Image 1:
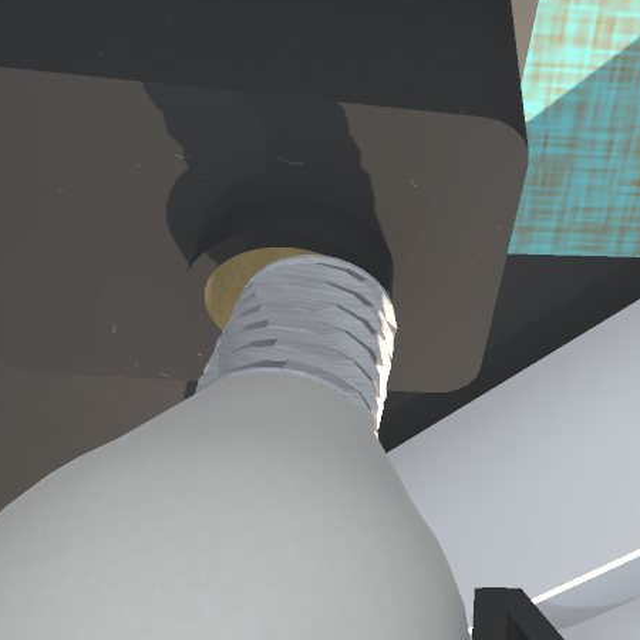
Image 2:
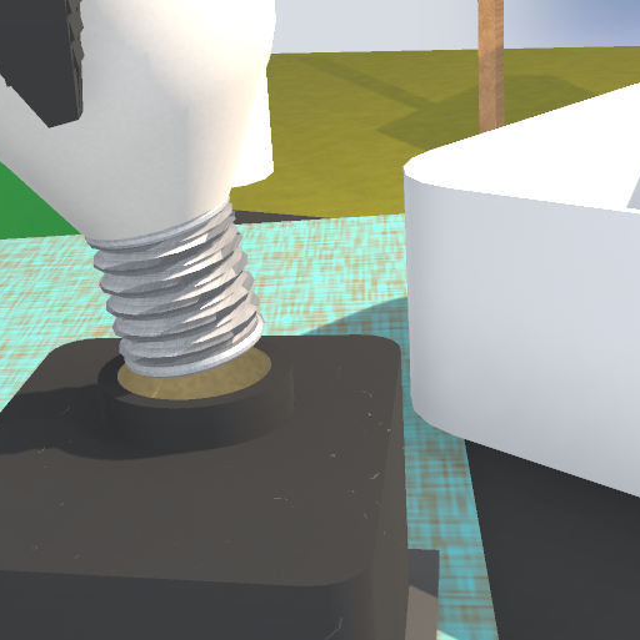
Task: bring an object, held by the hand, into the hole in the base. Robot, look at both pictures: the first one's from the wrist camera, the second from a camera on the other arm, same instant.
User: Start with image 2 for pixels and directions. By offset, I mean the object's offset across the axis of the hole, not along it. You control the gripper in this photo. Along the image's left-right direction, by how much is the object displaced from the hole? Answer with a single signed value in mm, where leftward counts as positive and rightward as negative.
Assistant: -1 mm

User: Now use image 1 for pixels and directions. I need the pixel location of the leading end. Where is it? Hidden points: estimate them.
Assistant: x=318, y=314

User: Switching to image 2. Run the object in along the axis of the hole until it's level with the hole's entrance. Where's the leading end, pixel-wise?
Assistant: x=196, y=357

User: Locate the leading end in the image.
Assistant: x=194, y=346

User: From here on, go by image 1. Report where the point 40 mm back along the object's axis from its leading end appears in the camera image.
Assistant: x=248, y=541

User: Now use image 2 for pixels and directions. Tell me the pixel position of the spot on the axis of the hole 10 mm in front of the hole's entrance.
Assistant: x=188, y=314

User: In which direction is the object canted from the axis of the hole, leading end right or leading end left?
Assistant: Right

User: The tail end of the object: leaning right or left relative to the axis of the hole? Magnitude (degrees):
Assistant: Left, 9.8°

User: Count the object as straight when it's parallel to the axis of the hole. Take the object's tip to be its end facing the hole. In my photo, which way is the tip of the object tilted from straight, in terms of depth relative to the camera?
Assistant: Away from the camera

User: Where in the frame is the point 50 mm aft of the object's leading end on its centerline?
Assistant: x=114, y=70

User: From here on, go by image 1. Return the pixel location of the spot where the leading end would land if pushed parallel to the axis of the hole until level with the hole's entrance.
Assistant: x=320, y=304

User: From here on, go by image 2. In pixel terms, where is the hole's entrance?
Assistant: x=193, y=368

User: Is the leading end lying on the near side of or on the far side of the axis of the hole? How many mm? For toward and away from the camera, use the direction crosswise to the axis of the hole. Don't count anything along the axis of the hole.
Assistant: Far side, 5 mm

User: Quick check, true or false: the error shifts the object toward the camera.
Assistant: False

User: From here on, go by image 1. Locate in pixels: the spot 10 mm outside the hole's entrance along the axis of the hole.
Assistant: x=277, y=355

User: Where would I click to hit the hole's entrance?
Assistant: x=288, y=304

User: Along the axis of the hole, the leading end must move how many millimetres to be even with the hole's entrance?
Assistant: 2 mm

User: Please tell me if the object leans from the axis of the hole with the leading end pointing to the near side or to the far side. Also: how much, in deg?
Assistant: Far side, 8.5°

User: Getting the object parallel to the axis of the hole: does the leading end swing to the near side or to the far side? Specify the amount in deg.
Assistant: Near side, 8.5°
